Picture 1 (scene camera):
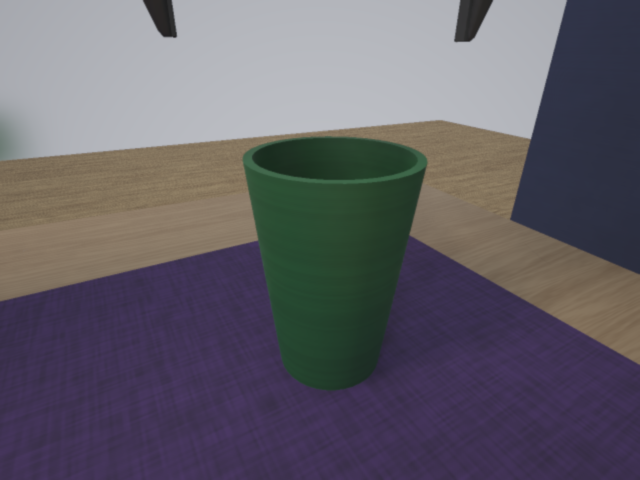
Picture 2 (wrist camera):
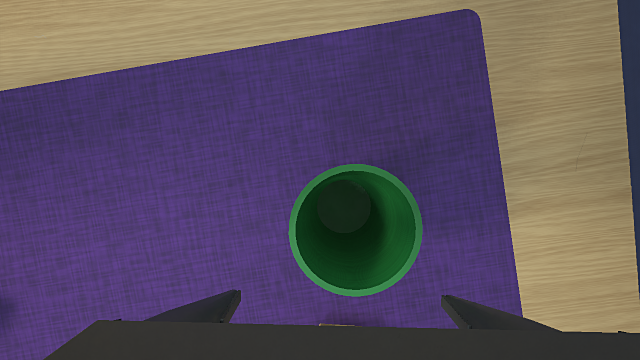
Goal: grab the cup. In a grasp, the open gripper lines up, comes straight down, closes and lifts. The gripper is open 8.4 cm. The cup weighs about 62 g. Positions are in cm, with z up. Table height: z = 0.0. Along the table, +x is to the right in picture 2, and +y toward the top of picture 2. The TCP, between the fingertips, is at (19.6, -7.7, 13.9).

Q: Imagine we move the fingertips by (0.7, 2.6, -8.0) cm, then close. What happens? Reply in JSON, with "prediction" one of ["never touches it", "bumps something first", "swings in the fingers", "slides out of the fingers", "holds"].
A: {"prediction": "holds"}

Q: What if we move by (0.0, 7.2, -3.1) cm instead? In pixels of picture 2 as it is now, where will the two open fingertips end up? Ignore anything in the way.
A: (252, 128) and (423, 132)

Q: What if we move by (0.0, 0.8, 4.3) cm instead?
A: (210, 322) and (486, 329)

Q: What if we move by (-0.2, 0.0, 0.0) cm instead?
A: (236, 295) and (436, 300)
